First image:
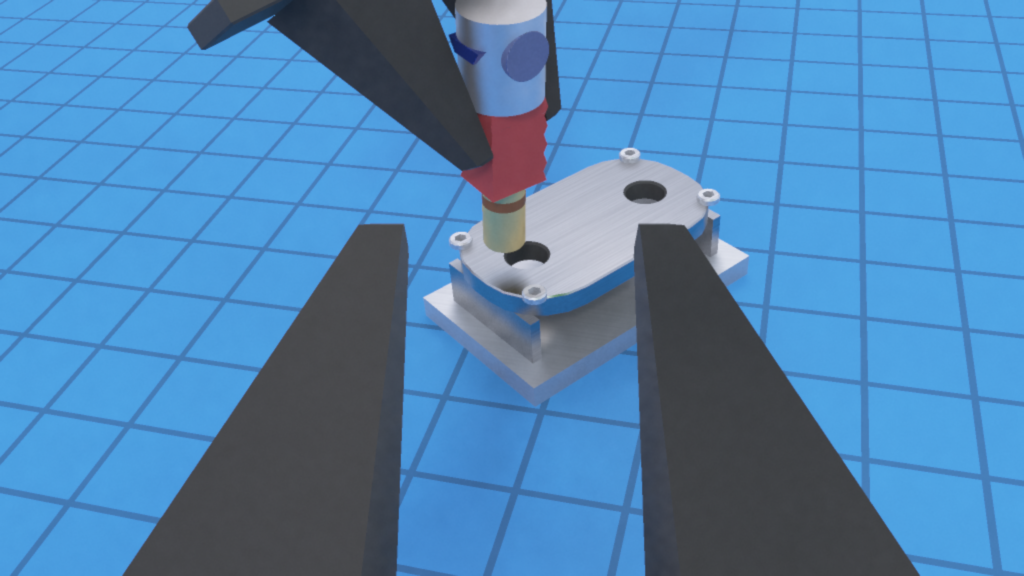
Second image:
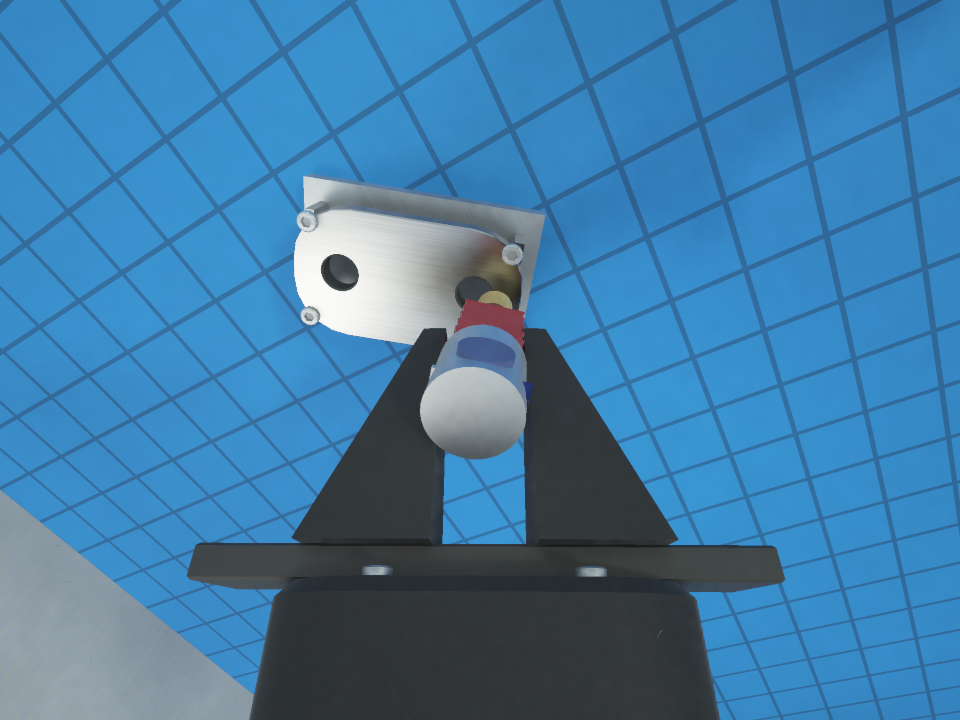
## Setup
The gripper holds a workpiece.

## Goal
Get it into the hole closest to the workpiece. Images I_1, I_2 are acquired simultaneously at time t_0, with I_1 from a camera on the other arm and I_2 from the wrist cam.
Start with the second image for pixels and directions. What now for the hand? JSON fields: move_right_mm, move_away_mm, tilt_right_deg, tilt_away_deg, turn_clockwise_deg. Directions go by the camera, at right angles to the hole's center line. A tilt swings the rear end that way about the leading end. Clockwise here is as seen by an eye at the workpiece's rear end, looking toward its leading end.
{"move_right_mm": -7.0, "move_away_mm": 0.5, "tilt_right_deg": 1, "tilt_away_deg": 4, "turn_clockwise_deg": 0}
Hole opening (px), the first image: (527, 254)
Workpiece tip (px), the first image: (504, 240)
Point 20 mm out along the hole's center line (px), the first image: (522, 191)
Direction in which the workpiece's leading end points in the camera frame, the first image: [0.01, 0.76, 0.65]
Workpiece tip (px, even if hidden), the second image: (494, 307)
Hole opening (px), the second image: (474, 294)
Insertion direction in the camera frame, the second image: [0.08, -0.47, 0.88]
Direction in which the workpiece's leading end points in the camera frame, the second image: [0.09, -0.41, 0.91]
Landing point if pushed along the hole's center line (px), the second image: (495, 297)
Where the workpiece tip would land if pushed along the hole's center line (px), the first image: (506, 266)
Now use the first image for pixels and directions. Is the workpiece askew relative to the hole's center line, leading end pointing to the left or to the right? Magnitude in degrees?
3° left
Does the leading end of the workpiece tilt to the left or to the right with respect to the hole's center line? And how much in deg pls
3° left
